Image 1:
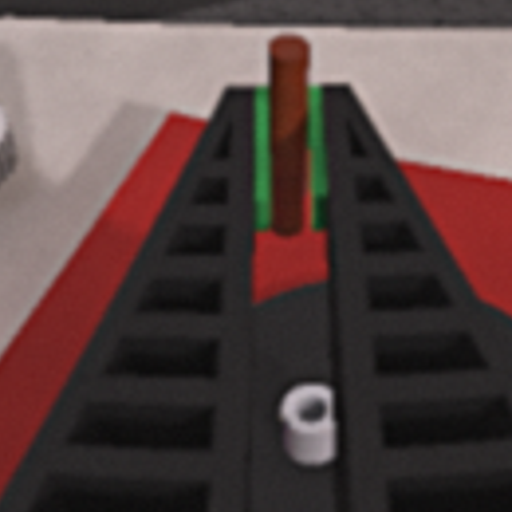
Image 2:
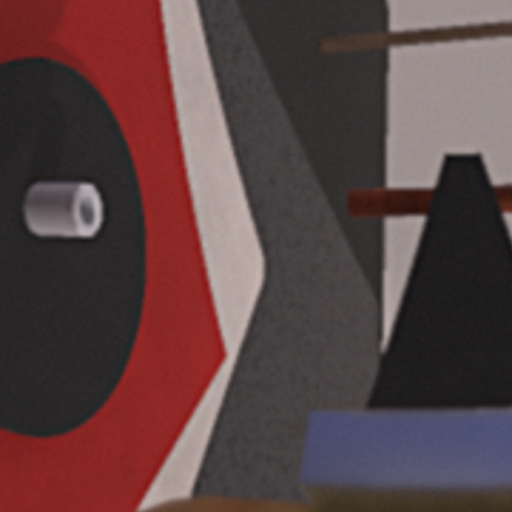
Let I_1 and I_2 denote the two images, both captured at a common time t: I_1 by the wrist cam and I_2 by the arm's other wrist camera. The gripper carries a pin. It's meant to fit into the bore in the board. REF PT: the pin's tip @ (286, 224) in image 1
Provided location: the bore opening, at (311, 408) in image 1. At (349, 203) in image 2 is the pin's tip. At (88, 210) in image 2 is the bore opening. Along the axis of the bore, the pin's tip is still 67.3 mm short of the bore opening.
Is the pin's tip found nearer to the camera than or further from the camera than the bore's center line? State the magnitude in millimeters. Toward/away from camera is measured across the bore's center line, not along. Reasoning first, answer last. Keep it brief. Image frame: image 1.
Image 1: tip at (286, 224), bore at (311, 408)
Image 2: tip at (349, 203), bore at (88, 210)
Let g be the gap along the axis, d the offset away from image 1's camera, and s the offset to the right in image 1
s ≈ -3.3 mm
In image 1 it looks 31.4 mm out along the axis: 0.5 g + 0.87 d + 0.01 s = 31.4
In image 2 it looks 54.1 mm out along the axis: 0.84 g + 0.4 d + 0.38 s = 54.1
Solving: g = 67.0 mm, d = -2.4 mm
Final answer: Nearer, 2.4 mm
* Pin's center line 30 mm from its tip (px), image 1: (288, 90)
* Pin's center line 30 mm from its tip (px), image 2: (492, 199)
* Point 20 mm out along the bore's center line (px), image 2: (158, 211)
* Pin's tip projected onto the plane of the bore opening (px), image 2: (79, 206)
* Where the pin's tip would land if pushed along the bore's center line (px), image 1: (296, 417)
